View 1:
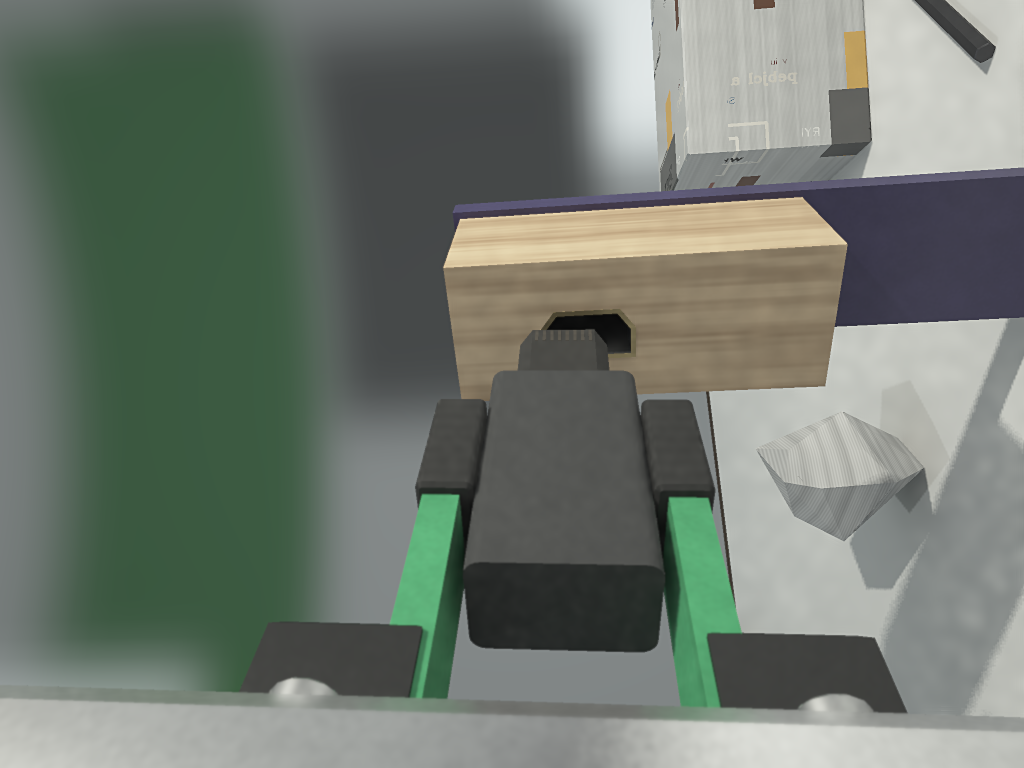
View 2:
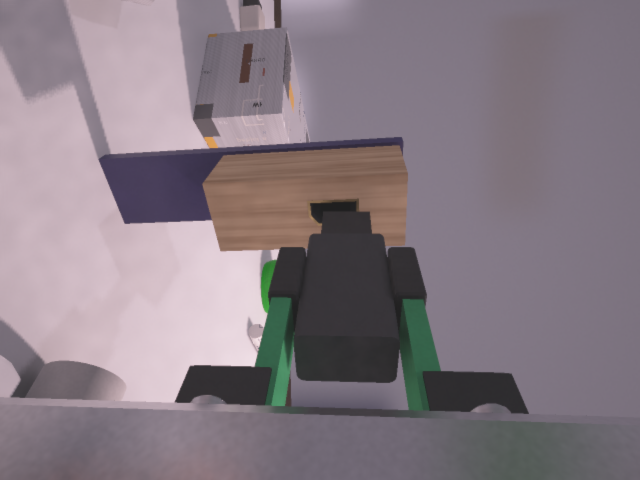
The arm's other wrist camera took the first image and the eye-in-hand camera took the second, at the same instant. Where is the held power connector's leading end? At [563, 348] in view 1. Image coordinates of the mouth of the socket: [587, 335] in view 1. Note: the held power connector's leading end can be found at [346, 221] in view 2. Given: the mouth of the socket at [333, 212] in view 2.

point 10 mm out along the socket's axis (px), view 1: [589, 363]
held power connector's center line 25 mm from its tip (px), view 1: [563, 437]
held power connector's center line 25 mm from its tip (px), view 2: [346, 268]
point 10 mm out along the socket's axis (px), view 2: [332, 228]
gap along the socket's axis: 5.1 mm
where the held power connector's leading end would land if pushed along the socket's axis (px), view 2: [346, 213]
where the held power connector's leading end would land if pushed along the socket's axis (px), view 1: [563, 334]

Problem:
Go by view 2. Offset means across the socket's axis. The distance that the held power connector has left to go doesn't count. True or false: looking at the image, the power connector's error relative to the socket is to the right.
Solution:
True

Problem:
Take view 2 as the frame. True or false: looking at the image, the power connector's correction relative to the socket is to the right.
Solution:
False

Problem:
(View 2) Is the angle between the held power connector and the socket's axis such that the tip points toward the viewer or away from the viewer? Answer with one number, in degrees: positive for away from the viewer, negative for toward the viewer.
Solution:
+1

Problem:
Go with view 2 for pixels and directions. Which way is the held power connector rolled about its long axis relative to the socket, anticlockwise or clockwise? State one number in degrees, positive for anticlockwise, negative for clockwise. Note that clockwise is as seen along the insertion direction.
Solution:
-3

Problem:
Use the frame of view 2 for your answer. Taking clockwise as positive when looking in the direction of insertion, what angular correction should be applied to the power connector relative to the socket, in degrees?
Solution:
-3°

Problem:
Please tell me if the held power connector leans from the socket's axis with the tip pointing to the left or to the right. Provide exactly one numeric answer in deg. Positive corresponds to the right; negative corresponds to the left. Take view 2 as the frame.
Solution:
0

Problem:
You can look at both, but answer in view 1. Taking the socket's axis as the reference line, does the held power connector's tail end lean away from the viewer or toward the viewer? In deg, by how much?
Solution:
away, 1 degree
